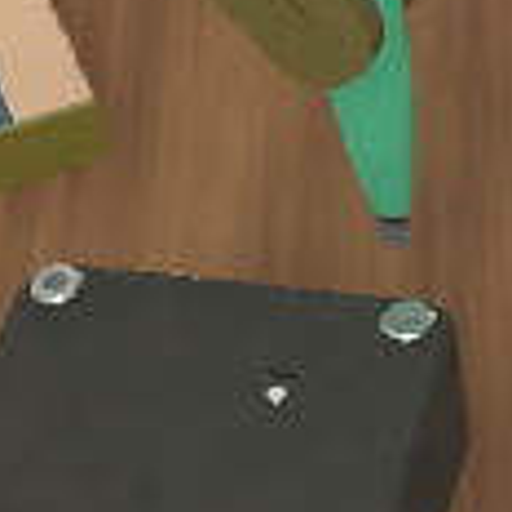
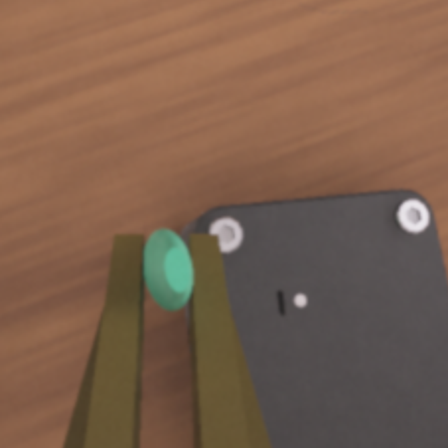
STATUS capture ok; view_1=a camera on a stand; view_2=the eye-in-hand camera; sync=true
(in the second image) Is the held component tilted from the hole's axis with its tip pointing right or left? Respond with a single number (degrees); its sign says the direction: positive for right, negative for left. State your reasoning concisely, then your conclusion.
Tip at (157, 269)
50 mm back along its center line: (172, 269)
If it were straight, that would be at (211, 243)
The difference has a component of 38.8 px left
At about 8.23 px/mm, that's 38.8 / 8.23 = 4.7 mm
Its back end leans asin(4.7 / 50) = 5° that way, so its tip points right
Answer: 5
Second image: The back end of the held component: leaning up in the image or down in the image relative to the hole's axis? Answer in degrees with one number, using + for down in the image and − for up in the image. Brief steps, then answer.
Tip at (157, 269)
50 mm back along its center line: (172, 269)
If it were straight, that would be at (211, 243)
The difference has a component of 26.0 px down in the image
At about 8.64 px/mm, that's 26.0 / 8.64 = 3.0 mm
Its back end leans asin(3.0 / 50) = 3° that way, so its tip points up in the image
Answer: 3
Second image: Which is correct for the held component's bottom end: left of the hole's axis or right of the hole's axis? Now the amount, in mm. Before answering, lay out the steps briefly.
Tip at (157, 269), hole at (281, 302)
Gap along the axis ≈ 0.2 mm
Pushed straight in, it lands at (157, 269)
Its miss has a component of 123.4 px left
Scale that way ≈ 5.45 px/mm
Offset = 123.4 / 5.45 = 22.6 mm
Answer: Left, 22.6 mm
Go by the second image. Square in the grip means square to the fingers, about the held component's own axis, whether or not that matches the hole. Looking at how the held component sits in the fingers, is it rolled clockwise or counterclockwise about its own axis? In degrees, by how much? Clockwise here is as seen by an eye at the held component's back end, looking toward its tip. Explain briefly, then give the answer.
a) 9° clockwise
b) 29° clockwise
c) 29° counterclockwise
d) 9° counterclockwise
Across its tip, its midline runs from (155, 258) to (159, 280)
Square in the fingers, that would run from (157, 258) to (157, 280)
So it's rolled about 9° counterclockwise
Answer: d
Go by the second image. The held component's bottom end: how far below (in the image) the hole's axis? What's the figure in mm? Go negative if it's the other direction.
-5.6
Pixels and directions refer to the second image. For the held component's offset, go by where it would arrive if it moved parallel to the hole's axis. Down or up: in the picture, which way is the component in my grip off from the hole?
up
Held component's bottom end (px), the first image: (397, 245)
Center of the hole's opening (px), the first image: (285, 373)
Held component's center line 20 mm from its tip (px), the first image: (375, 114)
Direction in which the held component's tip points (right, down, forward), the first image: [0.06, 0.81, 0.59]
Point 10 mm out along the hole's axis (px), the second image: (297, 301)
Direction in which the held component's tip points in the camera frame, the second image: [-0.04, 0.26, 0.96]
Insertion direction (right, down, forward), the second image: [-0.13, 0.32, 0.94]
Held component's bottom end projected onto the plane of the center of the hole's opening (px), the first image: (398, 246)
